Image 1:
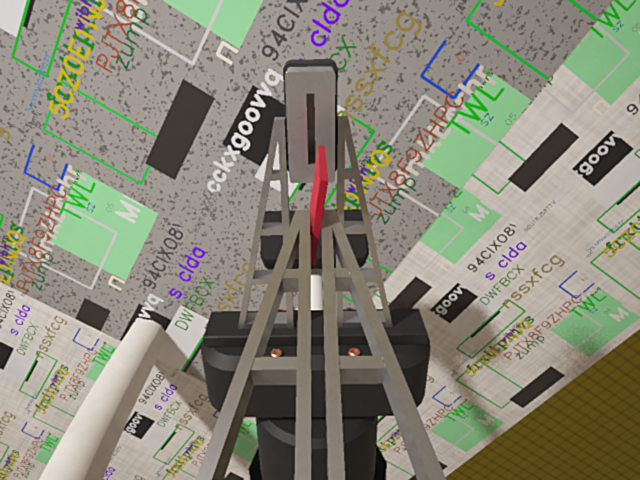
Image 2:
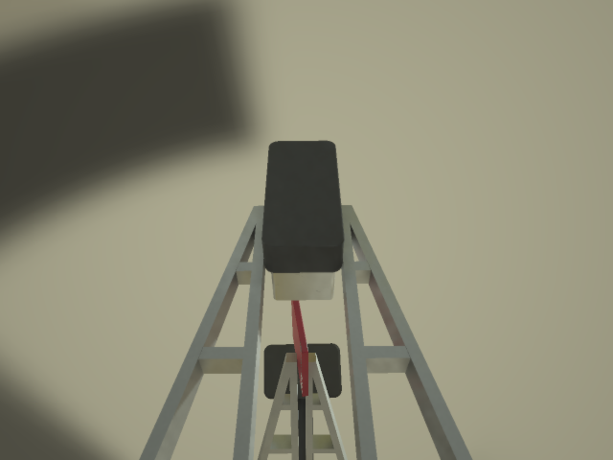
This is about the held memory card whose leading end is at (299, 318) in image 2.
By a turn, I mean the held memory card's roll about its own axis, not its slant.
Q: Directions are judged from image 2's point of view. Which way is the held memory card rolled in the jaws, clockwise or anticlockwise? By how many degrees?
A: Anticlockwise, 8.7°

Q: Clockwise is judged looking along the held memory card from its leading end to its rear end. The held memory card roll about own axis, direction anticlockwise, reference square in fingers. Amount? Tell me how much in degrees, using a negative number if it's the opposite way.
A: 8.7

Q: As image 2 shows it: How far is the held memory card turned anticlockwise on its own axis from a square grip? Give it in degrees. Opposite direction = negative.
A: 8.7

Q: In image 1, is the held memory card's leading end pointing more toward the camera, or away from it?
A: Away

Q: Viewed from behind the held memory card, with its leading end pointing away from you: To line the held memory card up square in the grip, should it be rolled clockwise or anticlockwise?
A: Anticlockwise
